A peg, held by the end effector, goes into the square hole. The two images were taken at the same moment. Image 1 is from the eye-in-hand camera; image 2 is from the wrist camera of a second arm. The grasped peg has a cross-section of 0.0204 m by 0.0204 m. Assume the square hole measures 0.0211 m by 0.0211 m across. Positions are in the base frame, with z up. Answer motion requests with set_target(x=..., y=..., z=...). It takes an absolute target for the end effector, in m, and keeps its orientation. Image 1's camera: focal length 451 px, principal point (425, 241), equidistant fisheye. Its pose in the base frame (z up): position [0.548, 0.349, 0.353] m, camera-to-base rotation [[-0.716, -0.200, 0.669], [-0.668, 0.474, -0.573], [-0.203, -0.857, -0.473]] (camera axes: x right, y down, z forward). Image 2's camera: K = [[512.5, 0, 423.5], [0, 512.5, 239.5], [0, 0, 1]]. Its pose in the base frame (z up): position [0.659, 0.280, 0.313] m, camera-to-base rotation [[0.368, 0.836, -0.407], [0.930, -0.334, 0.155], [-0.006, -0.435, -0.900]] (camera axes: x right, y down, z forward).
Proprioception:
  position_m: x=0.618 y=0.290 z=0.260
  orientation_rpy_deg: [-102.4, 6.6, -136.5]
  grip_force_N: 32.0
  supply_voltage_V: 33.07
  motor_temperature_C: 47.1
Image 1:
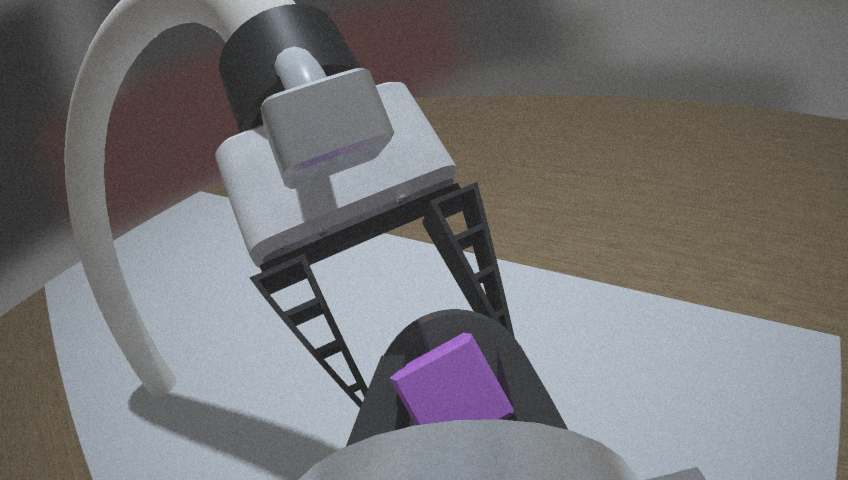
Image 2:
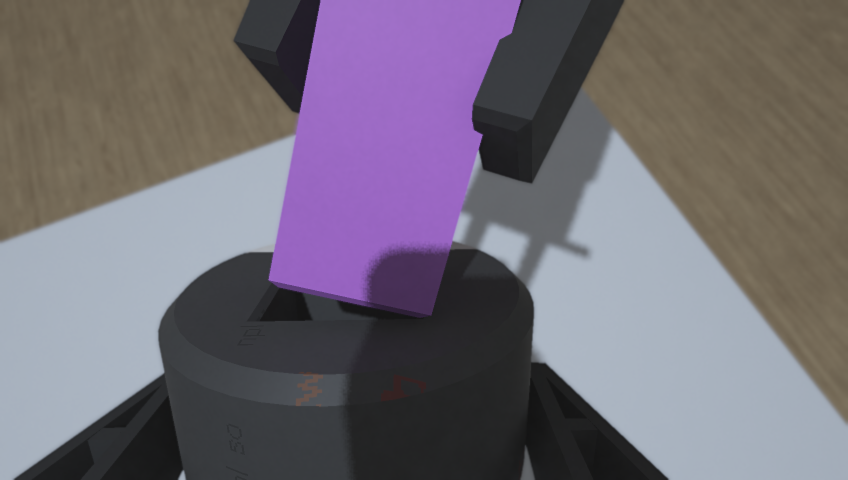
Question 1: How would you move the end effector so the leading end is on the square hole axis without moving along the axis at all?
set_target(x=0.615, y=0.289, z=0.257)
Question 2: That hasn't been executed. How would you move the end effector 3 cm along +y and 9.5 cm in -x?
set_target(x=0.523, y=0.320, z=0.260)
